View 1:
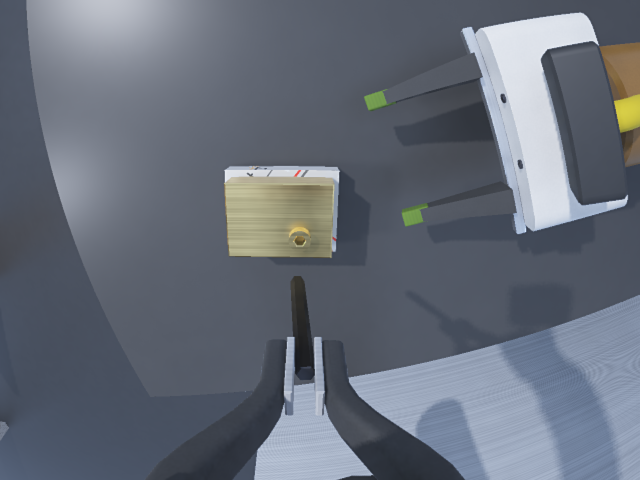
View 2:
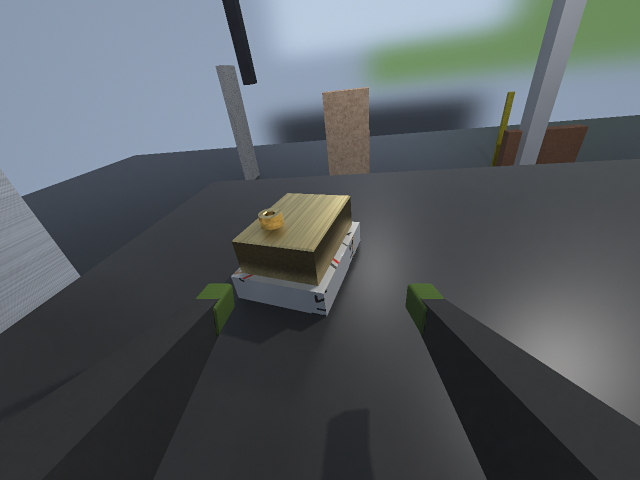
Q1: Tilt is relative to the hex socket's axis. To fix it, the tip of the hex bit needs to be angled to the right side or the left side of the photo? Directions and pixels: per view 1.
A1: It needs to be angled to the right side.
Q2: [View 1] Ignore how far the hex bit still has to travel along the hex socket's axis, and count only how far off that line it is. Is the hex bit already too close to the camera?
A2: Yes
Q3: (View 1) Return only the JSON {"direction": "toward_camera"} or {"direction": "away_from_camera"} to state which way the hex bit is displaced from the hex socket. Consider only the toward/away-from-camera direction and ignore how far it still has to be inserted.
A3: {"direction": "toward_camera"}
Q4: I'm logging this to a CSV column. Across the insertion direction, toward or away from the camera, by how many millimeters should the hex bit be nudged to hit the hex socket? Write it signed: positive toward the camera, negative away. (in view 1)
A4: -5.2
